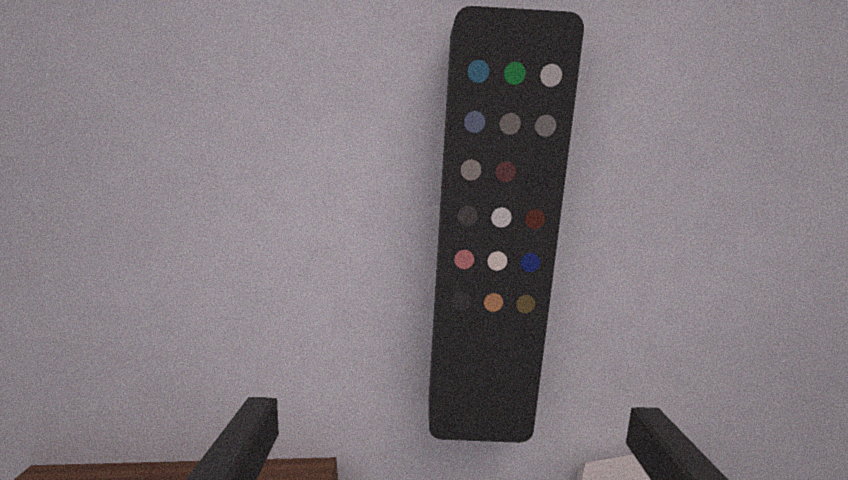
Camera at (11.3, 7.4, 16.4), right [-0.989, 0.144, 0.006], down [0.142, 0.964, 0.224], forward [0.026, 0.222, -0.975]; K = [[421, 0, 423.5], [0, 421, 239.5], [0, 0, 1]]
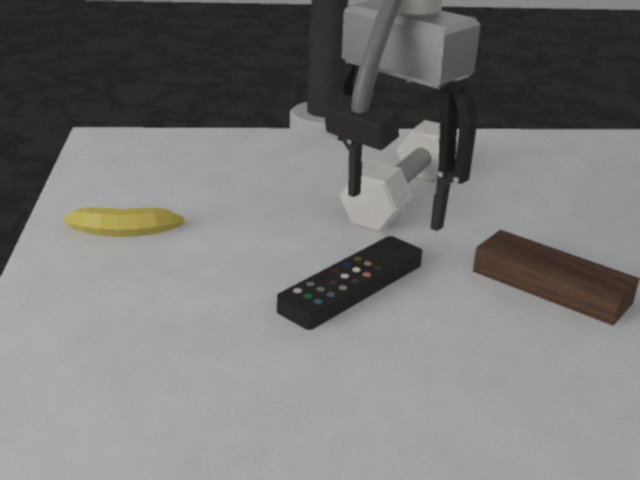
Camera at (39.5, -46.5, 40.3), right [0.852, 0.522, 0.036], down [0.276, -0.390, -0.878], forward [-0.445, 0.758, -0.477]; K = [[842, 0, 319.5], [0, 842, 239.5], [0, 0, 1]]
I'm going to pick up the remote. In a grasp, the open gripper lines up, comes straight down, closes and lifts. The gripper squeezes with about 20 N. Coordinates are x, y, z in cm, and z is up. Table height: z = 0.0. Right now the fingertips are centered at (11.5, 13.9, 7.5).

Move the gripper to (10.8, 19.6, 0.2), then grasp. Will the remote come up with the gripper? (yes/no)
no

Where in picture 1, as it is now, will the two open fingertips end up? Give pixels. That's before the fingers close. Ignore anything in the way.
(377, 422) and (569, 427)

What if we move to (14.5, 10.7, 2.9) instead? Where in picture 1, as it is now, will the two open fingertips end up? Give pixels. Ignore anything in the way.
(212, 255) and (466, 263)

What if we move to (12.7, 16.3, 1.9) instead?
(308, 381) and (527, 387)

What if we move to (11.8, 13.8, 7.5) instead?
(262, 414) and (612, 423)
